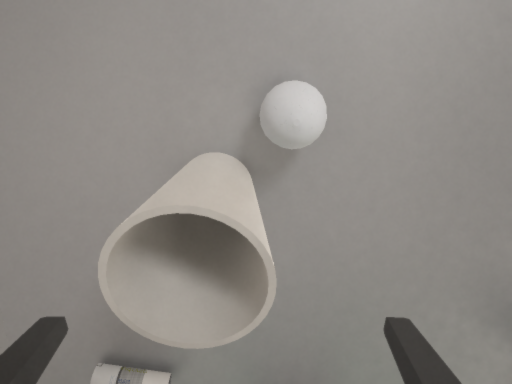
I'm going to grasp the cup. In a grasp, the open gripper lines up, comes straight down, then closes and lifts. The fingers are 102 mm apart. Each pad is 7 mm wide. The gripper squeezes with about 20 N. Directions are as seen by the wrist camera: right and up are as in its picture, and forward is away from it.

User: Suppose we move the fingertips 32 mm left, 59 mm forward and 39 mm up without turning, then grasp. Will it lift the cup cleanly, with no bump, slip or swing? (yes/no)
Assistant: no
